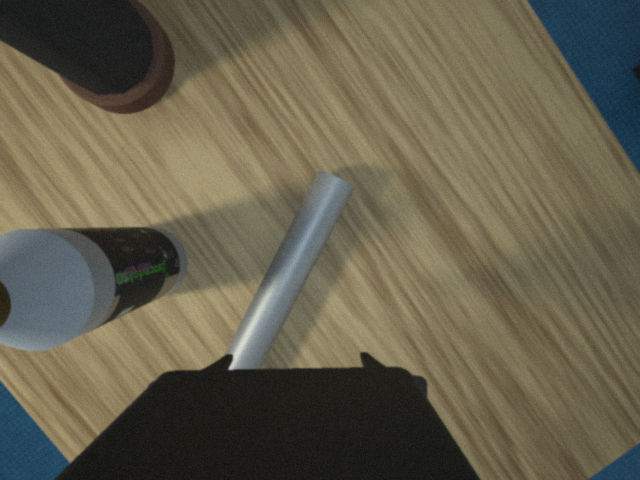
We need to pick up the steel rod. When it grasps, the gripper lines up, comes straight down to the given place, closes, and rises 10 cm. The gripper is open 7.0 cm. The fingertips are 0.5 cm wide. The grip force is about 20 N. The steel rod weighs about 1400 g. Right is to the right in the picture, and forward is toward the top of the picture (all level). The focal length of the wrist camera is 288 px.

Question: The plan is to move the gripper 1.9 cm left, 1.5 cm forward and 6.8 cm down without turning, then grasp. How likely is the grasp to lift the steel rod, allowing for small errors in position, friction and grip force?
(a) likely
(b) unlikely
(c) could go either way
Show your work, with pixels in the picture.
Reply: Open fingertips: (232, 299) and (322, 298)
Their height above the table: 3.6 cm
Way in: clear.
Between the pads: nothing. They close 0.3 cm short of it.
Answer: b
